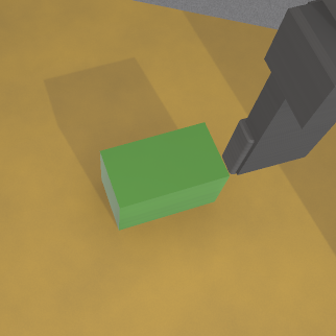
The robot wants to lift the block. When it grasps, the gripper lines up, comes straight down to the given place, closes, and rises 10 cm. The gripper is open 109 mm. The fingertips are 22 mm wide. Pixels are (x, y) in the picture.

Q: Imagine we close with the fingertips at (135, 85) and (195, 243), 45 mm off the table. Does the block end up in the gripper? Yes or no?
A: No
